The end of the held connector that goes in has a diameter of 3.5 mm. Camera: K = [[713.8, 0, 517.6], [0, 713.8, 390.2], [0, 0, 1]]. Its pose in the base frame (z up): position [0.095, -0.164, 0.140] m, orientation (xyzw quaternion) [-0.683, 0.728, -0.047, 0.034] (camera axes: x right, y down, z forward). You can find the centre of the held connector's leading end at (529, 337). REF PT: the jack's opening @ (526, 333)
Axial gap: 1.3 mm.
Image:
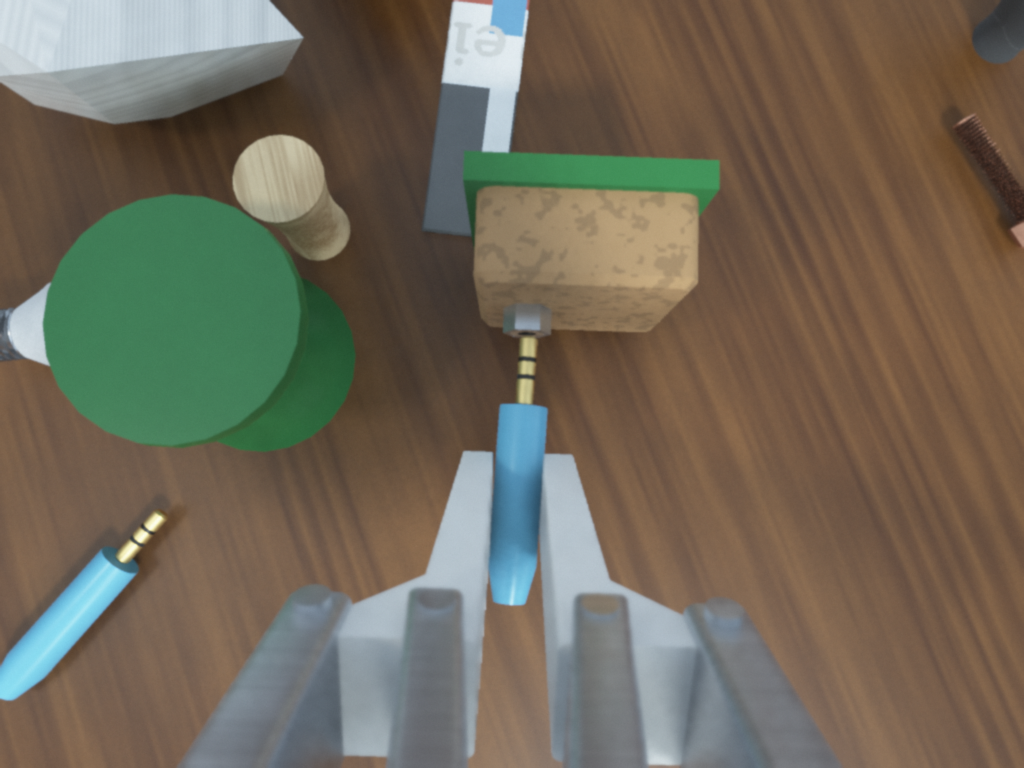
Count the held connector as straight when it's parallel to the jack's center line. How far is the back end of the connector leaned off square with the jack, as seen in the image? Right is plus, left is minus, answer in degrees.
-2°

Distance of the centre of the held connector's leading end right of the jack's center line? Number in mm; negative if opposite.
0.5

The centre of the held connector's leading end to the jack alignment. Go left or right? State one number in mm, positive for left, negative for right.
0.5

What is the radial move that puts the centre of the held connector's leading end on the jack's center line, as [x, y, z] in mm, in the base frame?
[0.0, 0.4, -3.1]

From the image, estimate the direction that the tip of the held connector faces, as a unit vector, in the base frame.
[0.99, -0.14, -0.02]

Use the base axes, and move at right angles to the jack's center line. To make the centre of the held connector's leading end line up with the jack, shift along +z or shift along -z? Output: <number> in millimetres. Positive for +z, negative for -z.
-3.1

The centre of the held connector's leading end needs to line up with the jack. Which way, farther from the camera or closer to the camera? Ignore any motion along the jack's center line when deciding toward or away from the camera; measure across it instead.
Farther

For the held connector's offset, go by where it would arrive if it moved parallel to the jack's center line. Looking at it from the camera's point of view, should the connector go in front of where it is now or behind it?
behind
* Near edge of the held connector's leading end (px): (529, 335)
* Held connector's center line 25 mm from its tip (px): (519, 463)
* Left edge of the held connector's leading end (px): (522, 336)
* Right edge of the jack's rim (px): (536, 334)
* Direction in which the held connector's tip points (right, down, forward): [0.08, -0.99, 0.13]
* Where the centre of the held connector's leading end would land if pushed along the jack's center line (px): (529, 330)
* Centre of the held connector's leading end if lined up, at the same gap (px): (526, 339)
